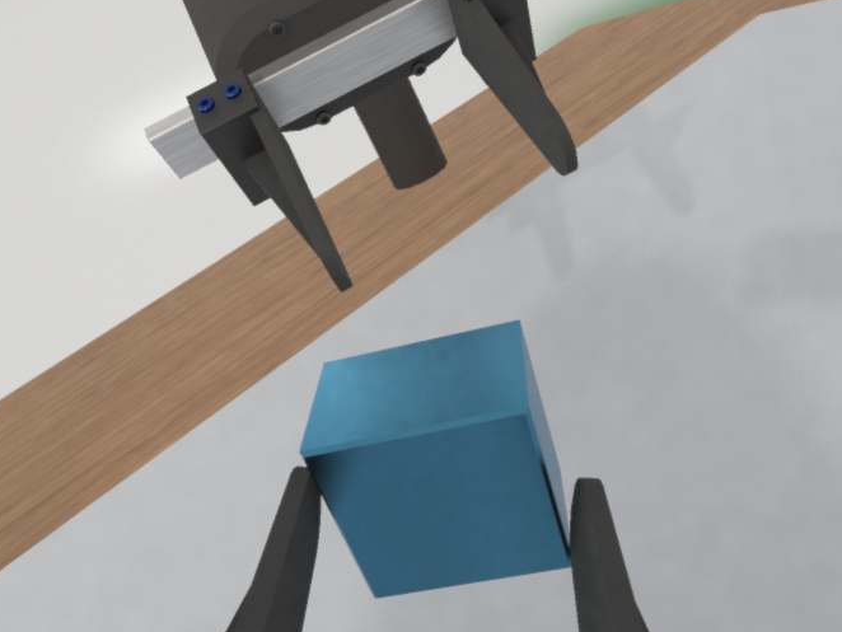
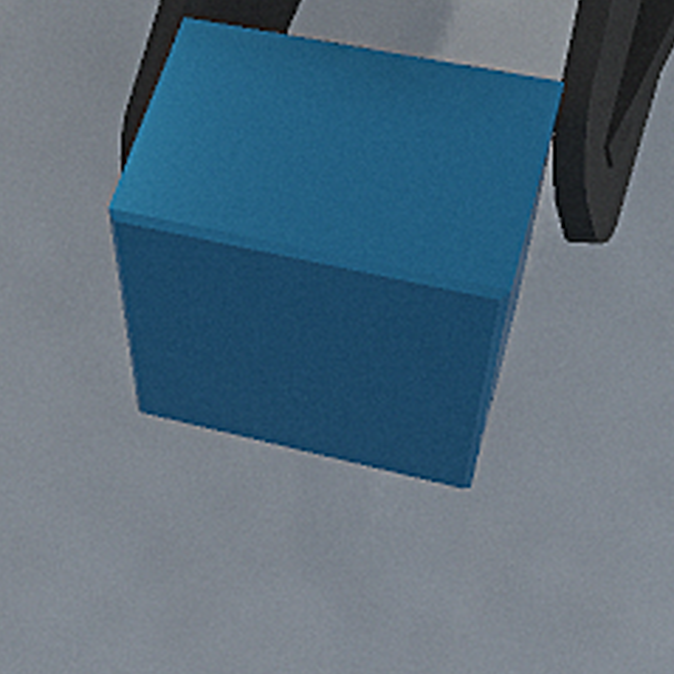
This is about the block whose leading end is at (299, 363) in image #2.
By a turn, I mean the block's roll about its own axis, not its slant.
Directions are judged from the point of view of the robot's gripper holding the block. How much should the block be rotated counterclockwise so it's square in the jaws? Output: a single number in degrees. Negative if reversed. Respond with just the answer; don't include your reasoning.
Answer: -17.3
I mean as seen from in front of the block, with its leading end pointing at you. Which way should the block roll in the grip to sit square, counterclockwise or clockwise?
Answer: counterclockwise
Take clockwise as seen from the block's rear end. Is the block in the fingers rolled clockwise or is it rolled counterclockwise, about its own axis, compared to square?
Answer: counterclockwise
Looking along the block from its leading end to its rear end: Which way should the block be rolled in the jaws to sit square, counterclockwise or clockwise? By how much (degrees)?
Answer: 17.3° counterclockwise
